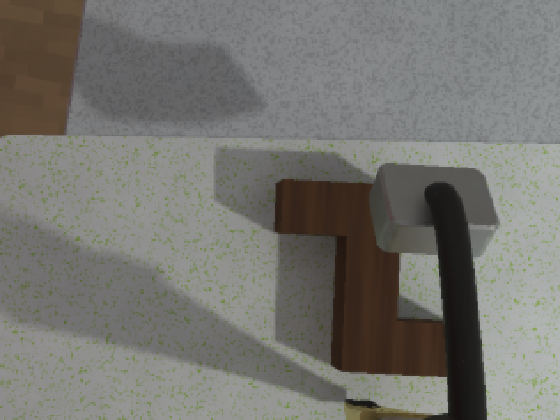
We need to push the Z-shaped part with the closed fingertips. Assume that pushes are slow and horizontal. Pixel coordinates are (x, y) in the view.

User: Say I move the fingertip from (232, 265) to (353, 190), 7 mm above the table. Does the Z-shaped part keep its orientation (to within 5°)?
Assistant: No.
